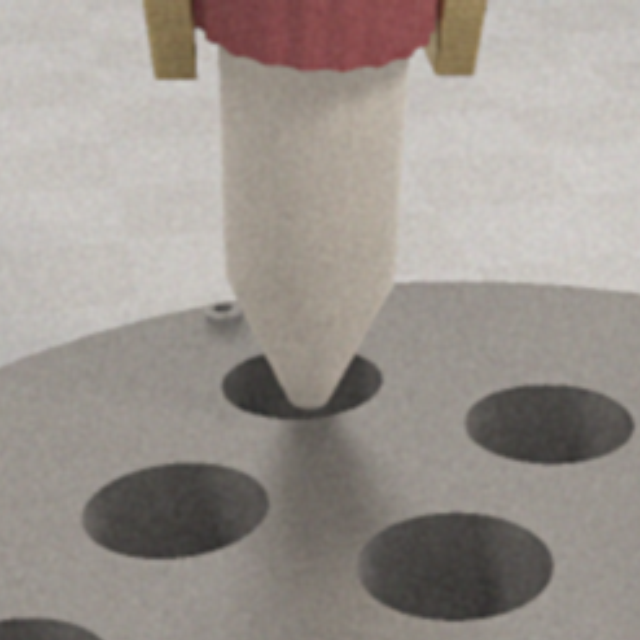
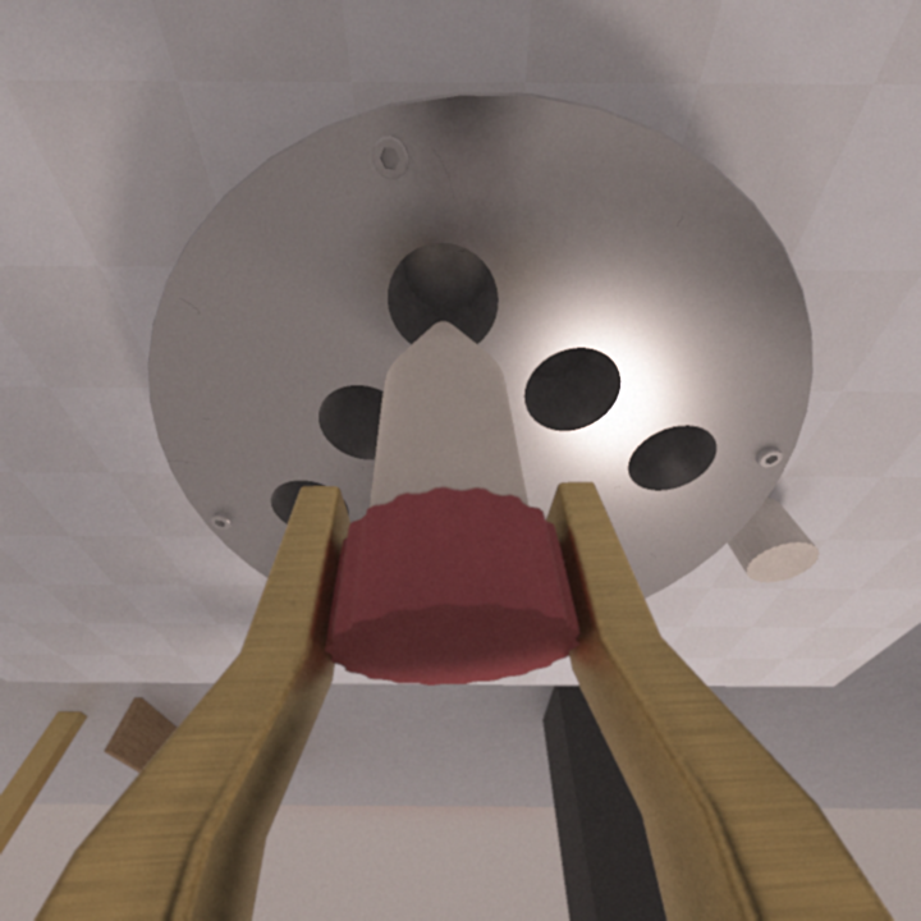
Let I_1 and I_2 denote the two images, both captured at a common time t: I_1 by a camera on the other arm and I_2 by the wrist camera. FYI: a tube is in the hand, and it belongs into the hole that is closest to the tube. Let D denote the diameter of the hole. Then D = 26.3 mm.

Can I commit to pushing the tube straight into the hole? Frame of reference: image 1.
No. Swing the tube's rear end 4° left and 9° to the far side, pivoting on its tip. Move the tube 1 mm left and 7 mm to the far side. Then push it straight in.
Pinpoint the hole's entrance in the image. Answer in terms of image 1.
(302, 381)
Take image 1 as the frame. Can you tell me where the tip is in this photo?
(308, 396)
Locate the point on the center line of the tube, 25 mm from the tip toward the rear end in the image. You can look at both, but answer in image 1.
(310, 257)
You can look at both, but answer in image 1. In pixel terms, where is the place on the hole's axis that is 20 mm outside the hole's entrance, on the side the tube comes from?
(293, 264)
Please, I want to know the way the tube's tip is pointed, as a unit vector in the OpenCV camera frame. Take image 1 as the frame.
[-0.08, 0.72, 0.69]
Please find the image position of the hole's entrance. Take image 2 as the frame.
(443, 304)
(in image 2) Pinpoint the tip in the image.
(443, 333)
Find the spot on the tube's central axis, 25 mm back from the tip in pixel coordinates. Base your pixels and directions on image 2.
(445, 399)
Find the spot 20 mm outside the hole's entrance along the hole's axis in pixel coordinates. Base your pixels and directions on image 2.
(439, 338)
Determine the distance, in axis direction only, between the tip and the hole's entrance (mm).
1 mm
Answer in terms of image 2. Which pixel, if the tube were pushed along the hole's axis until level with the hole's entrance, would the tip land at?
(443, 332)
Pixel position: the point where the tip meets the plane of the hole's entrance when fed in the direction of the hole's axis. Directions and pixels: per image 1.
(308, 400)
